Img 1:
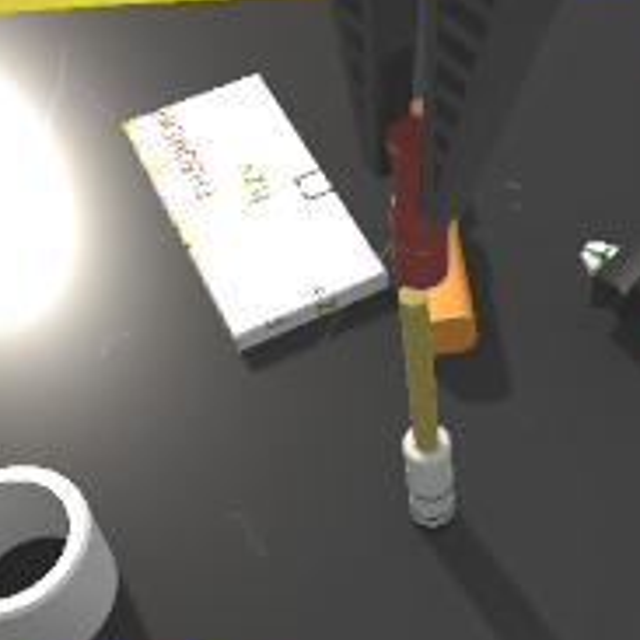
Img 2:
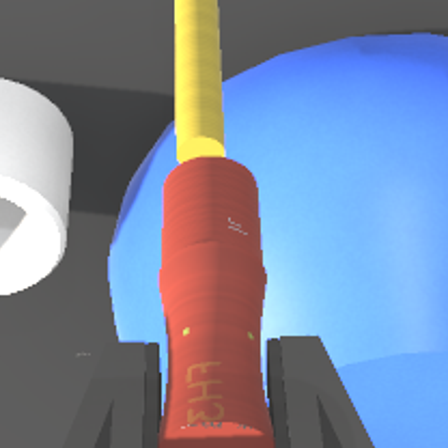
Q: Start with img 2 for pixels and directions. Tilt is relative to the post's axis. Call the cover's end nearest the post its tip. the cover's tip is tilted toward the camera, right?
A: no
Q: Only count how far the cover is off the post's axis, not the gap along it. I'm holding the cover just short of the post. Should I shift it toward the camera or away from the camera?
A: I should shift it away from the camera.
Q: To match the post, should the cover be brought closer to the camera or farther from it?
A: Farther
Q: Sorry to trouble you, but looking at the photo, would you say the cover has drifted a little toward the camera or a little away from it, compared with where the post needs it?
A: toward
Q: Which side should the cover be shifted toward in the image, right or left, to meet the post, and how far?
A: Left, 0.9 mm
